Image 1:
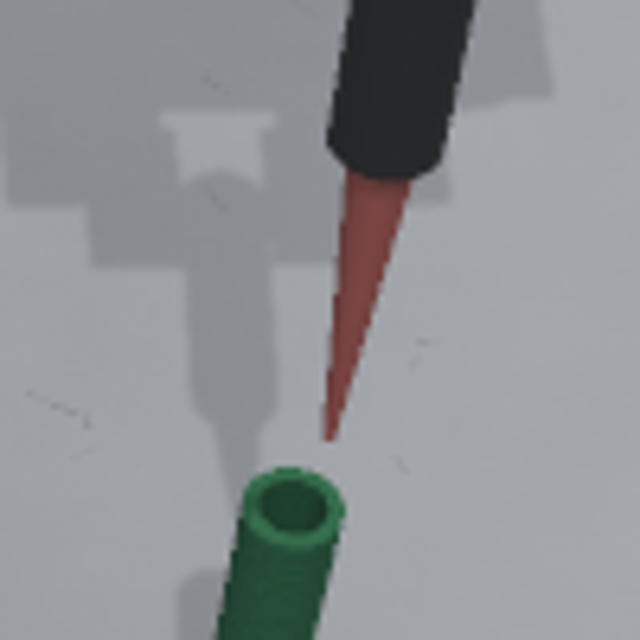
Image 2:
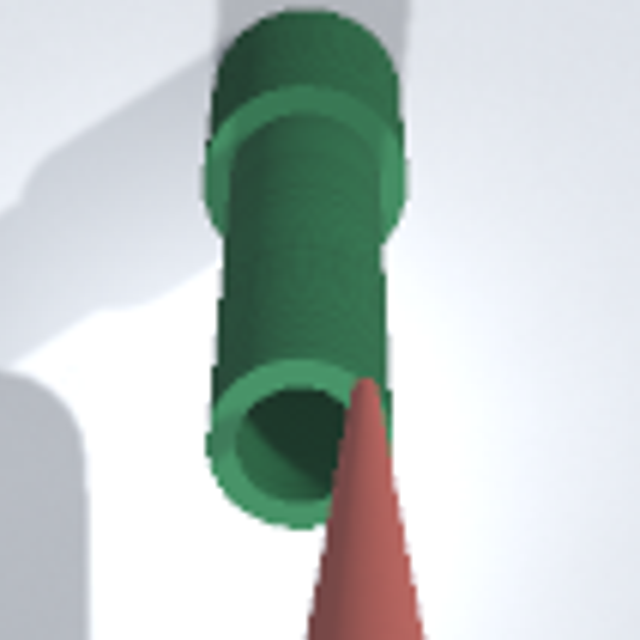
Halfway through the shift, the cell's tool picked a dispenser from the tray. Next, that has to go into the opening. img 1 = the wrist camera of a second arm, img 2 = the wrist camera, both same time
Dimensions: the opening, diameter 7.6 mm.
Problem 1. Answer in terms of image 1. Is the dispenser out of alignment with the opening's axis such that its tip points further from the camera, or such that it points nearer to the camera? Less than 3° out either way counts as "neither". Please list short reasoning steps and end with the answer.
If it were straight, the dispenser would be seen about 41° from end-on
It's seen about 43° from end-on
Its tail end leans 43 - 41 = 2° further from the camera, so its tip points nearer to the camera
=> neither

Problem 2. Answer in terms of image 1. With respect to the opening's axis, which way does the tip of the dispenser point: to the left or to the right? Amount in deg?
Right, 1°

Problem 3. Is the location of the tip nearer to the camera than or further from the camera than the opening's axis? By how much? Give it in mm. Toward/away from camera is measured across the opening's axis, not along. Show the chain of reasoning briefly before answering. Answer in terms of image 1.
Image 1: tip at (328, 437), opening at (293, 506)
Image 2: tip at (364, 389), opening at (299, 445)
Let g be the gap along the axis, d the offset away from image 1's camera, and s the offset to the right in image 1
s ≈ 2.0 mm
In image 1 it looks 8.1 mm out along the axis: 0.64 g + 0.77 d = 8.1
In image 2 it looks -3.2 mm out along the axis: 0.45 g - 0.87 d + 0.23 s = -3.2
Solving: g = 4.7 mm, d = 6.6 mm
=> Further, 6.6 mm

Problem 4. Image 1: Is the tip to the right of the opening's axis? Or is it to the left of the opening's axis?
Right
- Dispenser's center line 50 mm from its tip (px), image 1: (397, 82)
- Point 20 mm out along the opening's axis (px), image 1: (320, 384)
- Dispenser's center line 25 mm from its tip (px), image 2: (364, 593)
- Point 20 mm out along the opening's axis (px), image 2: (296, 618)
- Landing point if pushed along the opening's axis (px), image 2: (363, 354)
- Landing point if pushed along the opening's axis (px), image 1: (322, 465)

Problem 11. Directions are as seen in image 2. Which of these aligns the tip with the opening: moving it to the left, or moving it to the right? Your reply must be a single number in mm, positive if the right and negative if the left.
-3.8
